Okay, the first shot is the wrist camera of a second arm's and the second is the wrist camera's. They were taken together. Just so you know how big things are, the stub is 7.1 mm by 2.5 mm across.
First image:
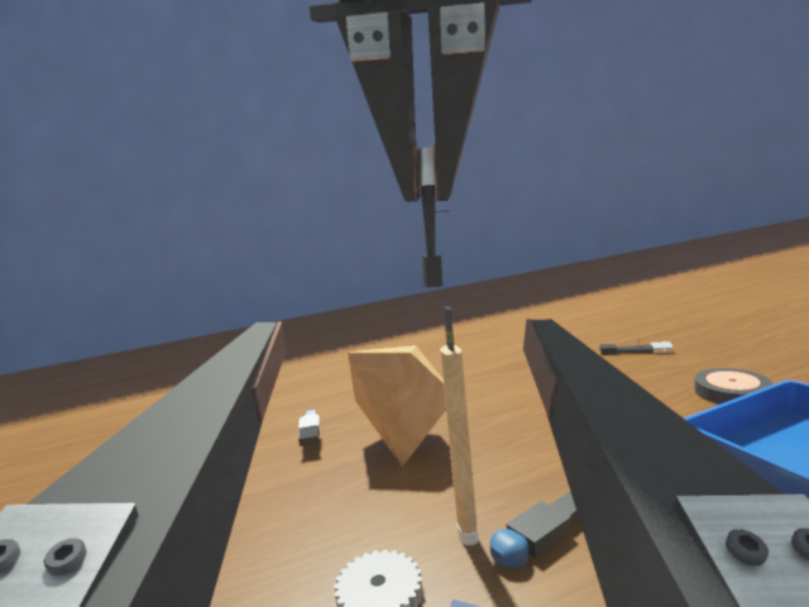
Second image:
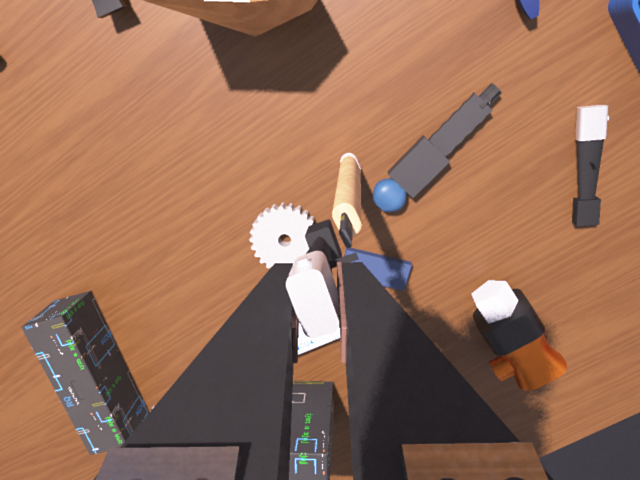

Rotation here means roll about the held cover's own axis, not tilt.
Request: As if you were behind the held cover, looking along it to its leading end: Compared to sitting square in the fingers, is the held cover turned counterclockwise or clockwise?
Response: counterclockwise
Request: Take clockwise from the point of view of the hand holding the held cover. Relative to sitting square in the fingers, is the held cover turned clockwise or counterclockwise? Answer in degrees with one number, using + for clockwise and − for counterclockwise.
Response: -19
